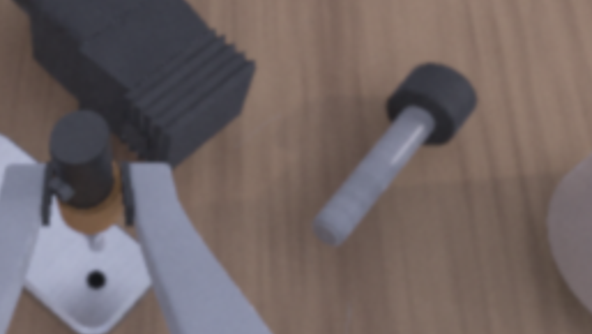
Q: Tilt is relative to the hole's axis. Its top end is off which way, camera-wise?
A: Toward the camera.
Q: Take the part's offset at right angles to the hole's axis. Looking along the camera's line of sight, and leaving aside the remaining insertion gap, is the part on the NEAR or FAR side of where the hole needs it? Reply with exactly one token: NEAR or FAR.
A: FAR
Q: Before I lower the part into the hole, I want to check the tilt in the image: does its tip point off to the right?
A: Yes
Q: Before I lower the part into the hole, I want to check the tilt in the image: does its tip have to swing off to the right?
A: No
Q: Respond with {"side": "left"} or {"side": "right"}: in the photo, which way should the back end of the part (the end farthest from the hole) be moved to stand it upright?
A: {"side": "right"}
